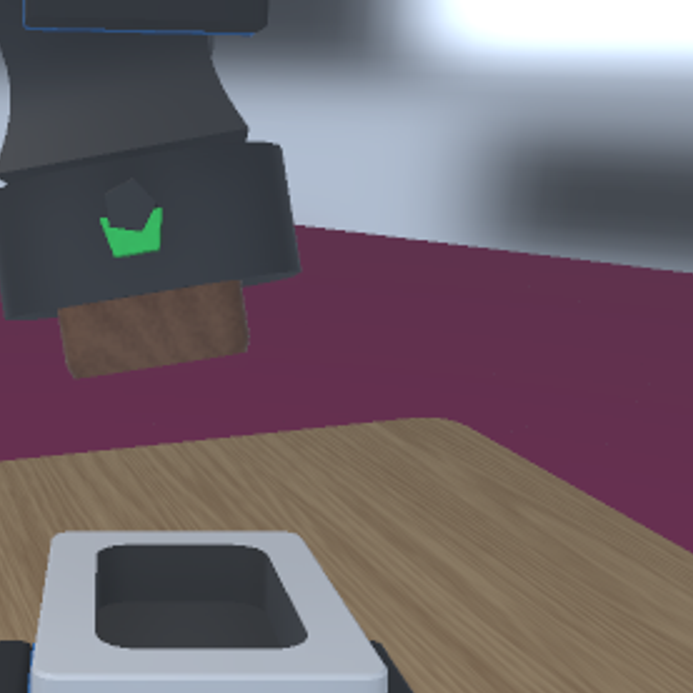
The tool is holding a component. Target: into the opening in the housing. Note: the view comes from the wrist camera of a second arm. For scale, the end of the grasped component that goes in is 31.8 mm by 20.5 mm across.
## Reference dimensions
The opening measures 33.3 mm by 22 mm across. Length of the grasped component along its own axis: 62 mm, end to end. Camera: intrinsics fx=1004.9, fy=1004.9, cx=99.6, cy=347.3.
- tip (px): [164, 361]
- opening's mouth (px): [190, 589]
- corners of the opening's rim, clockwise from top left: [96, 544], [262, 544], [316, 649], [94, 649]
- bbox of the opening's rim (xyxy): [94, 544, 316, 649]
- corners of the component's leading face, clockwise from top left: [69, 380], [99, 367], [240, 345], [248, 352]
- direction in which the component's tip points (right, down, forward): [0.16, 0.99, 0.01]
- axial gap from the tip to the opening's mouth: 2.52 cm
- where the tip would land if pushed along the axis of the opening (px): [162, 560]
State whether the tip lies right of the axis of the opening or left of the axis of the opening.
left
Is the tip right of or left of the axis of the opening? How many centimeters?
0.33 cm left
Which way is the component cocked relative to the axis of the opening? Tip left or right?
right
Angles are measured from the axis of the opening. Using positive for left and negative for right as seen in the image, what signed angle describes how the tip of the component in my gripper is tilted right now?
-10°
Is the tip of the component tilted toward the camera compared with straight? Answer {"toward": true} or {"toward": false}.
{"toward": true}
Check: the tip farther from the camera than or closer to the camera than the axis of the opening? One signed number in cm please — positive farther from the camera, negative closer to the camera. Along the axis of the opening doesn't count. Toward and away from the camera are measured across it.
1.00
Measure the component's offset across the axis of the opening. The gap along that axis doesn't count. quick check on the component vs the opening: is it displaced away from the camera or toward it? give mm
away from the camera, 10.0 mm
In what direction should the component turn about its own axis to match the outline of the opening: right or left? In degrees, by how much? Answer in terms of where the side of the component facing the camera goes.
6° right
